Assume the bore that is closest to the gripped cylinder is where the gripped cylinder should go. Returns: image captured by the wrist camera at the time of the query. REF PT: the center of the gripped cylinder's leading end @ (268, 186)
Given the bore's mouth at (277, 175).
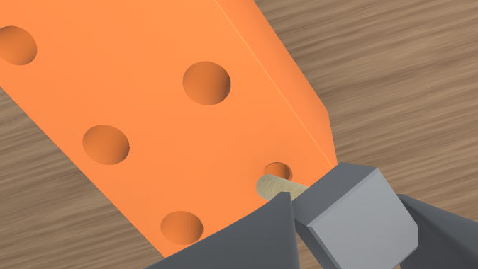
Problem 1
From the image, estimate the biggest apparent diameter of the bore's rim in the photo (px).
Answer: 26 px
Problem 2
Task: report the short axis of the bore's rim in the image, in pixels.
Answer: 22 px
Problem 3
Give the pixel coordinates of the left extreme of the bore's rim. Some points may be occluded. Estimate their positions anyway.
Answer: (264, 175)
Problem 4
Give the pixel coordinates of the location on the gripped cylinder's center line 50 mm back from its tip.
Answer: (317, 209)
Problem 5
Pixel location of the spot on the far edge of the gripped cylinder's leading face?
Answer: (269, 199)
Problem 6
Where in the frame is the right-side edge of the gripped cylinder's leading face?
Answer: (280, 186)
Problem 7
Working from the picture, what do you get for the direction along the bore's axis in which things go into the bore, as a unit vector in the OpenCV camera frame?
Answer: [-0.05, -0.42, 0.91]
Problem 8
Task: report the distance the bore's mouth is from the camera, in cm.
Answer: 16.5 cm
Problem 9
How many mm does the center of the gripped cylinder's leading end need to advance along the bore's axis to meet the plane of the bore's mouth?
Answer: 4.3 mm
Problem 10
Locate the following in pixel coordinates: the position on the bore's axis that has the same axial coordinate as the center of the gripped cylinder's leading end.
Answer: (277, 183)
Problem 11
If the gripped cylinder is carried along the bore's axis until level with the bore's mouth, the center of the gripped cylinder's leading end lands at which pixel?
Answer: (268, 178)
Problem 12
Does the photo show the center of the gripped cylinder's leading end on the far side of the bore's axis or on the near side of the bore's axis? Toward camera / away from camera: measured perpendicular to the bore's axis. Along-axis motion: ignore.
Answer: Far side
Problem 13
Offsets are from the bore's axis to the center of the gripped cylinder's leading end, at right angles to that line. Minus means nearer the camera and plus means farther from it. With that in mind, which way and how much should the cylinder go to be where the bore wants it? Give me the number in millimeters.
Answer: -1.3 mm
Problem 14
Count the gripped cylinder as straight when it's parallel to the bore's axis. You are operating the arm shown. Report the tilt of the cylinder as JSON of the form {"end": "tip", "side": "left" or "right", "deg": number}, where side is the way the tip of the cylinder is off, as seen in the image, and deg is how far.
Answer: {"end": "tip", "side": "left", "deg": 12}
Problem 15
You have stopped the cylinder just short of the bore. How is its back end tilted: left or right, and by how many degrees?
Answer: Right, 12°
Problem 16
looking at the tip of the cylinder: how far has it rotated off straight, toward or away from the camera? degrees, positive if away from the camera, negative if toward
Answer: +28°
